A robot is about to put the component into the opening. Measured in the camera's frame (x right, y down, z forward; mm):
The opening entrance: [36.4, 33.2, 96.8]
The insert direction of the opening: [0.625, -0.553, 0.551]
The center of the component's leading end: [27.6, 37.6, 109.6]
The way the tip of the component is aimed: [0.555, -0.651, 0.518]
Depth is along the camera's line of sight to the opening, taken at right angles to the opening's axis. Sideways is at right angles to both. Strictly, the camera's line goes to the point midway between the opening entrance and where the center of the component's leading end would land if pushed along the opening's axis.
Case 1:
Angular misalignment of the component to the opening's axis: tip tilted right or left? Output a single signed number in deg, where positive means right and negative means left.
-5

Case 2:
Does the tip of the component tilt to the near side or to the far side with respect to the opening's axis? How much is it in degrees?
near side, 5°

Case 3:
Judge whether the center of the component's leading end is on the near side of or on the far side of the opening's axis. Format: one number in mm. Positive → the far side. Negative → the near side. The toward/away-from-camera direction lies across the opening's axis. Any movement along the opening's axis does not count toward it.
12.7

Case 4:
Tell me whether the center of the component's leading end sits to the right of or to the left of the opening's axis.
left
